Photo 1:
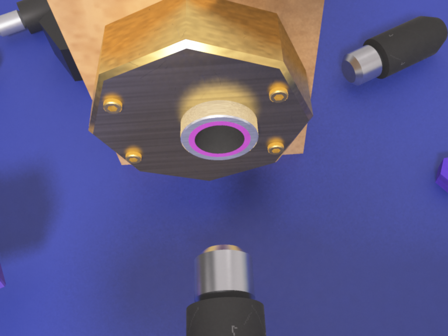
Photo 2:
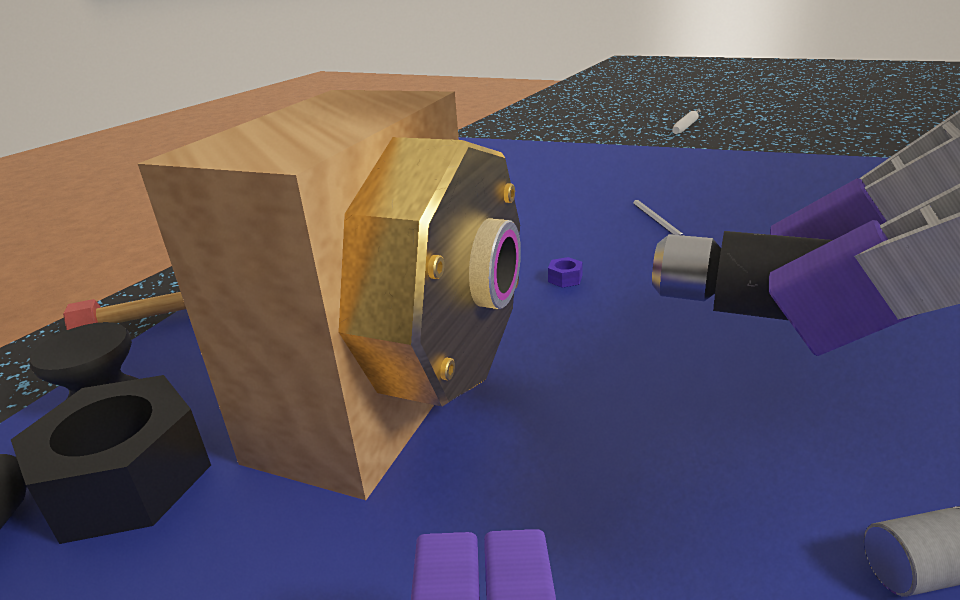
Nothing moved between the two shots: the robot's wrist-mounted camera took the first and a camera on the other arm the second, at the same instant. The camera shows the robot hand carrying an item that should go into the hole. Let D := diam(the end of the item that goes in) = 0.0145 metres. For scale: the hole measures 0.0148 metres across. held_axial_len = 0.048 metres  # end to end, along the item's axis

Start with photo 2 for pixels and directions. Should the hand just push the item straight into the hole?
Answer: Not yet. Move the item 4 mm down in the image and 2 mm away from the camera. Then push it straight in.
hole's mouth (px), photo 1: [219, 140]
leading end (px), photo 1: [222, 252]
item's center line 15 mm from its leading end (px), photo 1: [225, 313]
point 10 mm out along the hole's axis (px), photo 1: [220, 168]
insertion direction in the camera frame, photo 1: [-0.04, -0.85, 0.52]
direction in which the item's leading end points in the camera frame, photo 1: [-0.04, -0.85, 0.52]
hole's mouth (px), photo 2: [506, 265]
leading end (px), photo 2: [655, 264]
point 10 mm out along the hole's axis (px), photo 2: [543, 269]
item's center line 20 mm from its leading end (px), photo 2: [747, 274]
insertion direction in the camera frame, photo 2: [-0.92, -0.13, 0.36]
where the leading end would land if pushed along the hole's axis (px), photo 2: [505, 248]
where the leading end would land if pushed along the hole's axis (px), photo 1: [218, 130]
